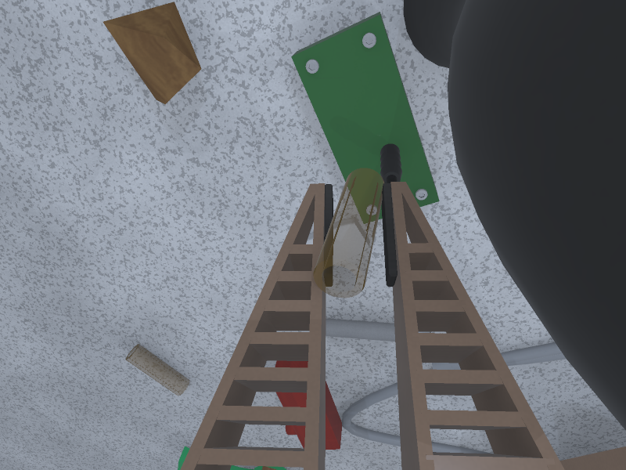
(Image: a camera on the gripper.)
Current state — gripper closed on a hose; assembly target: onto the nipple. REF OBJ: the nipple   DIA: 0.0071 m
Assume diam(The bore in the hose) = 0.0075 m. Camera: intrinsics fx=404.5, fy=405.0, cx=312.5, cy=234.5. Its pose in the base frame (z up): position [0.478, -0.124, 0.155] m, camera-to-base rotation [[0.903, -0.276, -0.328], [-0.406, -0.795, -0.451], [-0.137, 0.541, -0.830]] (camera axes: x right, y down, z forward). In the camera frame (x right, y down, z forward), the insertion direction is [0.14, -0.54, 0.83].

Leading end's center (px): (365, 184)
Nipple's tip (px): (391, 179)
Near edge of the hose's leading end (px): (364, 167)
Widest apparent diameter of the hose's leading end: 39 px
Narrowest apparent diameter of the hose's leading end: 33 px
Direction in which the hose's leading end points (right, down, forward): [0.24, -0.60, 0.77]
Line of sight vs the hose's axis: 31°
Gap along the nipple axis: 14 mm
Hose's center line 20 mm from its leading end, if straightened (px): (362, 220)
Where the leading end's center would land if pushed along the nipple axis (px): (366, 165)
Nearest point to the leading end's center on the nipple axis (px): (392, 200)
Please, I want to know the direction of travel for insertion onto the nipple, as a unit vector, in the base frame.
[0.00, 0.00, -1.00]
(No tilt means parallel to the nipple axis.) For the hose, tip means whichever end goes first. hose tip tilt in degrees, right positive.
6
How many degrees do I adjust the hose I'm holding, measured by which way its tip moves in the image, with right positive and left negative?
-6°
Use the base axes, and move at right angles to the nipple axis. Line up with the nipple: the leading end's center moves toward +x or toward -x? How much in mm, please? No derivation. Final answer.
6 mm +x
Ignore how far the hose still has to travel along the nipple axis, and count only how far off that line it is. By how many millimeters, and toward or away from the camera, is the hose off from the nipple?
5 mm toward the camera.
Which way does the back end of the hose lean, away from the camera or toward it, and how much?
Away from the camera, 4 degrees.
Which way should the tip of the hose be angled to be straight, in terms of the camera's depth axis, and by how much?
Away from the camera, 4°
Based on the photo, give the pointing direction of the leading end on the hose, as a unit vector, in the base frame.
[0.13, 0.03, -0.99]
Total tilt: 8°
